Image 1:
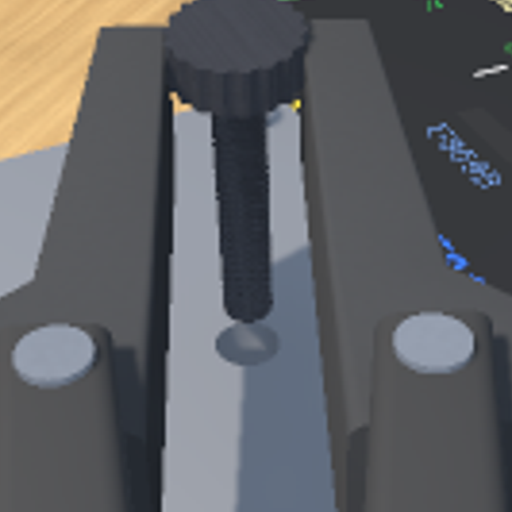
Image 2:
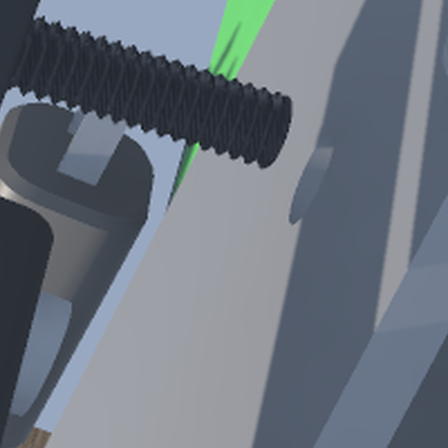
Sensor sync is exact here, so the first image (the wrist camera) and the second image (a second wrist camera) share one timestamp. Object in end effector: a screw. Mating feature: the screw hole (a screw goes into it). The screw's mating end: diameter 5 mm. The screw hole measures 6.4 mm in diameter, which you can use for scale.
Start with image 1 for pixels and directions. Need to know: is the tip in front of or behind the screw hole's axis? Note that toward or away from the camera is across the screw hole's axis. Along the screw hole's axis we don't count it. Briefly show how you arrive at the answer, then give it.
Image 1: tip at (248, 306), screw hole at (247, 343)
Image 2: tip at (277, 132), screw hole at (312, 176)
Let g be the gap along the axis, d the offset away from image 1's camera, and s the offset to the right in image 1
s ≈ 0.1 mm
In image 1 it looks 3.7 mm out along the axis: 0.74 g + 0.67 d = 3.7
In image 2 it looks 3.1 mm out along the axis: 0.98 g + 0.15 d - 0.14 s = 3.1
Solving: g = 2.8 mm, d = 2.4 mm
Final answer: behind
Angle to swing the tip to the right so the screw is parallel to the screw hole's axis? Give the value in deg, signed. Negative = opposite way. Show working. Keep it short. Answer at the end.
Tip at (248, 306)
30 mm back along its center line: (236, 64)
If it were straight, that would be at (240, 40)
The difference has a component of 4.8 px to the left
At about 11.71 px/mm, that's 4.8 / 11.71 = 0.4 mm
Its back end leans asin(0.4 / 30) = 1° that way, so its tip points to the right
Final answer: -1
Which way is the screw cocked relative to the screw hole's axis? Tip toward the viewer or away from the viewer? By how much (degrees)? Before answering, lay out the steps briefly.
If it were straight, the screw would be seen about 50° from end-on
It's seen about 43° from end-on
Its back end leans 50 - 43 = 7° toward the viewer, so its tip points away from the viewer
Final answer: 7 deg away
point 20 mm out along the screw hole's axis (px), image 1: (243, 177)
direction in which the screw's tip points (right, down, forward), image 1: [0.03, 0.76, 0.65]
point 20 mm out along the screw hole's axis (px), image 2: (10, 50)
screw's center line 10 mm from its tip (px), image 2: (127, 85)
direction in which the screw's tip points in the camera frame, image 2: [0.86, 0.34, 0.38]
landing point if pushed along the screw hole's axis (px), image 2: (317, 149)
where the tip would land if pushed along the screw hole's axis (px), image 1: (248, 327)
